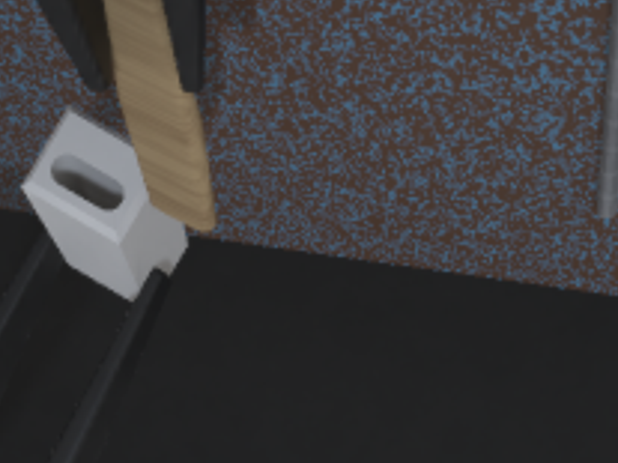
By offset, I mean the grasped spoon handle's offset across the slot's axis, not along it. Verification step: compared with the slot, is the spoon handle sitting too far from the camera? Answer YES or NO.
NO
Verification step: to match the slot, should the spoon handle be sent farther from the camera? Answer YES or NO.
YES
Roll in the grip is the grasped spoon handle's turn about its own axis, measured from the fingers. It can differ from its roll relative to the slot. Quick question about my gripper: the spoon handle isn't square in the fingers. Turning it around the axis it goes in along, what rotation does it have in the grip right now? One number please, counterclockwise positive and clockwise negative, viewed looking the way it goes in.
-25°
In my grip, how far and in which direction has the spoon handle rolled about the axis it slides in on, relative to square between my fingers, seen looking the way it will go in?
25° clockwise
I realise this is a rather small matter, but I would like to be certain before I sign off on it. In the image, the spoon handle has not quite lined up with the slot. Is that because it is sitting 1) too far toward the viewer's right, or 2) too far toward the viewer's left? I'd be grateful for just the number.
1
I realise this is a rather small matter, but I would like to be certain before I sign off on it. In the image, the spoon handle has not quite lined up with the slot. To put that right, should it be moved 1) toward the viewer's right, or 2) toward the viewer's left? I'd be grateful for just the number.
2
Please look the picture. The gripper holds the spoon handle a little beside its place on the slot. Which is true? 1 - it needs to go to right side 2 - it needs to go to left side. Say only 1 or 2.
2
